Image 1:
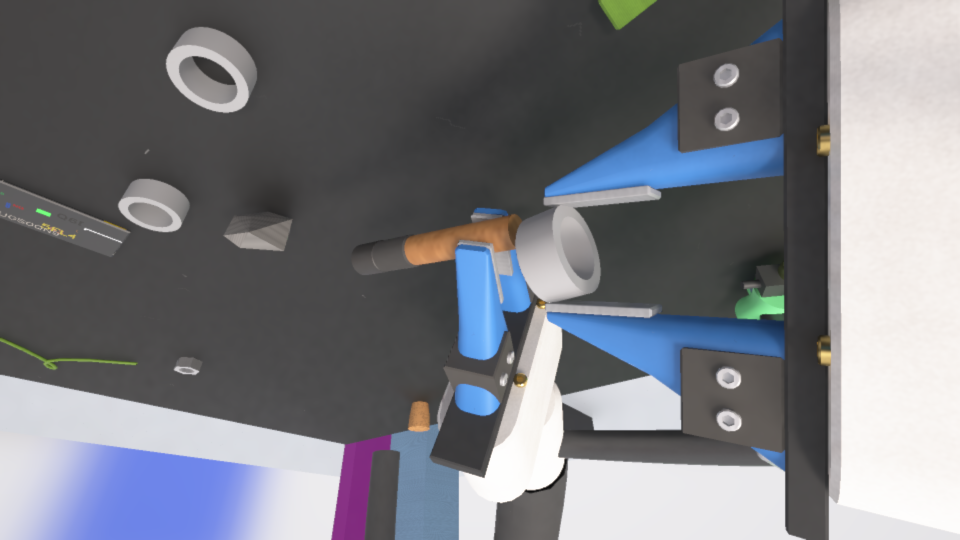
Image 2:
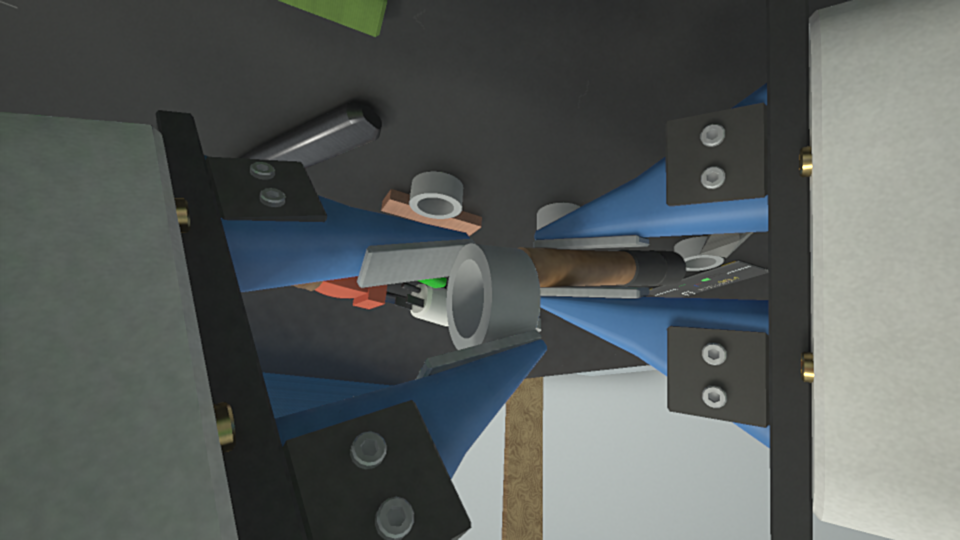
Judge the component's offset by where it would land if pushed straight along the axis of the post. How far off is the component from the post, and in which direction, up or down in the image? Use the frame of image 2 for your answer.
7.5 mm down
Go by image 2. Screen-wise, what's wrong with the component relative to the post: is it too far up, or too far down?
It's too far down on the screen.
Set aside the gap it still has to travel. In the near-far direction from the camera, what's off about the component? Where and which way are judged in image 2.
It's too near the camera.
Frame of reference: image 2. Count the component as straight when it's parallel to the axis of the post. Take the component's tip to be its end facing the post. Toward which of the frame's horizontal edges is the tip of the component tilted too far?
Toward the bottom edge
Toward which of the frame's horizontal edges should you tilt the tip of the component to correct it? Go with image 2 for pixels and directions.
Toward the top edge
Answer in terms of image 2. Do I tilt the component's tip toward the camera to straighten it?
No.
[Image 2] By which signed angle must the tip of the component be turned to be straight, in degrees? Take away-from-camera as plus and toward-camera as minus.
+9°
